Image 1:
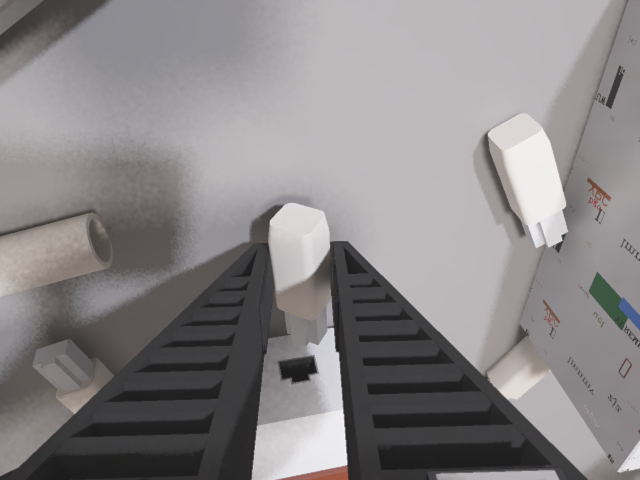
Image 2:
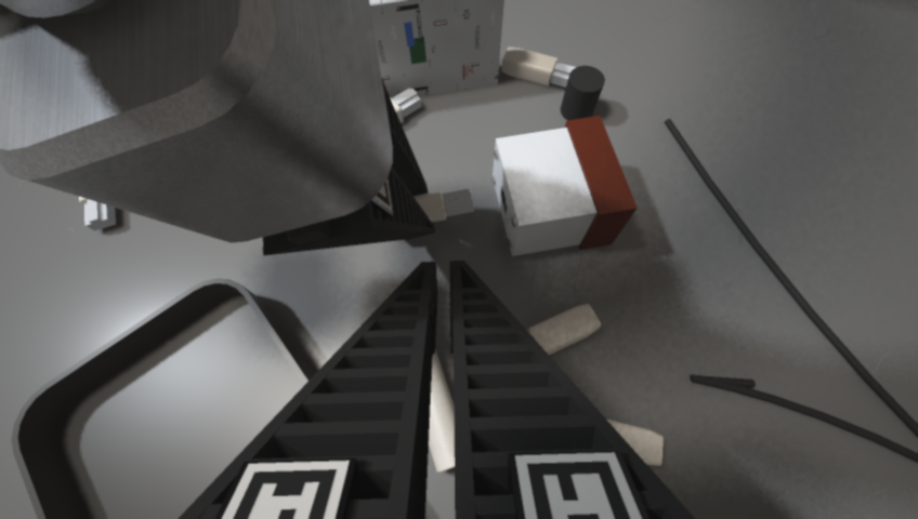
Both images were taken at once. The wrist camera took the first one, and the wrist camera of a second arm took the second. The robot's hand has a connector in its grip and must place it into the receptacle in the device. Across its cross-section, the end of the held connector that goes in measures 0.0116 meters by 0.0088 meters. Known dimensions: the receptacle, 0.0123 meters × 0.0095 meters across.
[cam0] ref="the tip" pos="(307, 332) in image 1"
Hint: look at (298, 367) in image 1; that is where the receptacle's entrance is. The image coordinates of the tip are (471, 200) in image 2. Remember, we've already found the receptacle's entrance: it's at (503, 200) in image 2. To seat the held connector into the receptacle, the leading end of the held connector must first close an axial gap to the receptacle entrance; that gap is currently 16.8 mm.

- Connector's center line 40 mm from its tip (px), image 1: (299, 240)
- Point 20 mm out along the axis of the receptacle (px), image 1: (295, 329)
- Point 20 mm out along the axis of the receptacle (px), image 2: (466, 206)
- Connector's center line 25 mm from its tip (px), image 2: (424, 208)
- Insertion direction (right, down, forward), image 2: [0.98, -0.17, 0.05]
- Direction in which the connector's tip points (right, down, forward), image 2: [0.98, -0.19, 0.07]
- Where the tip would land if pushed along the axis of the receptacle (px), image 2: (502, 194)
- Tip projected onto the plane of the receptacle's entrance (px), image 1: (308, 364)

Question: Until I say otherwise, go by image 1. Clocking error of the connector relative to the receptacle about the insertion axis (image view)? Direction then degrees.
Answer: CW 39 deg

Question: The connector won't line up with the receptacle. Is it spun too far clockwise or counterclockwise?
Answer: It's spun 39° too far clockwise.

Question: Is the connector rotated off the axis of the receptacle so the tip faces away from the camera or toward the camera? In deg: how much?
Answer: 0 degrees

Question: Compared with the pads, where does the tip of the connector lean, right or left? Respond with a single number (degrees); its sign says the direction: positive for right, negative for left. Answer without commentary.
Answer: +2

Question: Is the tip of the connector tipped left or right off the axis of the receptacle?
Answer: Right
